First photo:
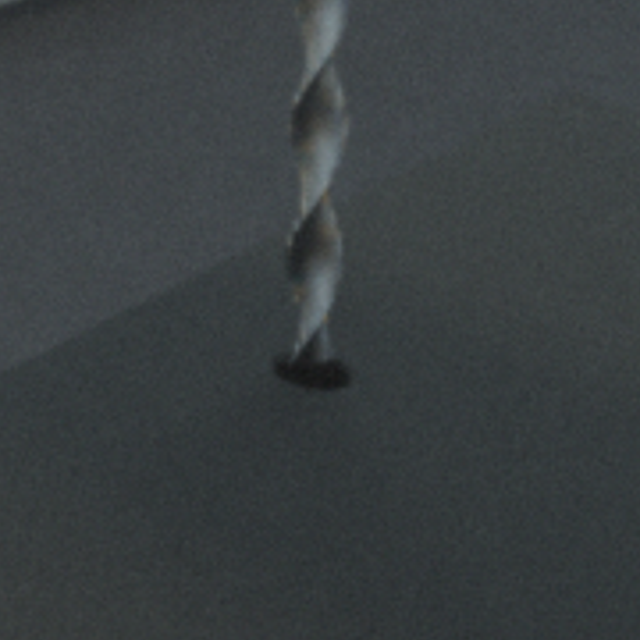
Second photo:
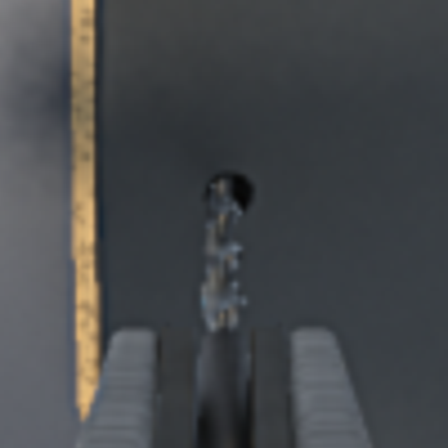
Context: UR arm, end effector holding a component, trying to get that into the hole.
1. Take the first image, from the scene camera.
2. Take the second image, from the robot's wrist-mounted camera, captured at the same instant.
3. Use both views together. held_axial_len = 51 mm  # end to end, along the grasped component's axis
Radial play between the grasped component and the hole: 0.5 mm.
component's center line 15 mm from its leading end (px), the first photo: (317, 124)
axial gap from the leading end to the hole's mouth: 0 mm
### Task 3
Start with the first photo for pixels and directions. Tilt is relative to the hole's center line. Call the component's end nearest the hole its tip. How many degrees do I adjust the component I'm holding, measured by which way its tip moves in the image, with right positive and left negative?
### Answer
-7°
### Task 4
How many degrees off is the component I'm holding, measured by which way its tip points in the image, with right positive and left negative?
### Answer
7°
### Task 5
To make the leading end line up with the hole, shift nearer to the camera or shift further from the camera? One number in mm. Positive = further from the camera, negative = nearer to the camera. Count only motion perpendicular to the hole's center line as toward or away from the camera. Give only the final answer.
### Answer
-1
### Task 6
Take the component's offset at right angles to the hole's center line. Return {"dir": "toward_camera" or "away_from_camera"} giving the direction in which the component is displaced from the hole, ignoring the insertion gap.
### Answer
{"dir": "away_from_camera"}
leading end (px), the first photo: (310, 358)
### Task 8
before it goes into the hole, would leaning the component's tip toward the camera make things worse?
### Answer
yes
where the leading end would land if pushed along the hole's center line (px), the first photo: (310, 362)
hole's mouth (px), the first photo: (312, 370)
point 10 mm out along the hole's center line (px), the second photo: (246, 241)
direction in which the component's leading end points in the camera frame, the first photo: [0.04, 0.96, 0.29]
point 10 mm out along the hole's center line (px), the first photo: (337, 221)
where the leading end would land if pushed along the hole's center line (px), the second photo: (223, 188)
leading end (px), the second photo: (224, 189)
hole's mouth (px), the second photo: (230, 195)
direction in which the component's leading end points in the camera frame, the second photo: [0.00, -0.19, 0.98]
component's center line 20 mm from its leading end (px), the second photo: (224, 290)
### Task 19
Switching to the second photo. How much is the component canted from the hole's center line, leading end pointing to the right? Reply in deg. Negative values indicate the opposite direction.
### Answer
8
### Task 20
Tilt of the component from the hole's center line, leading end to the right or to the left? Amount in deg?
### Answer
8° right
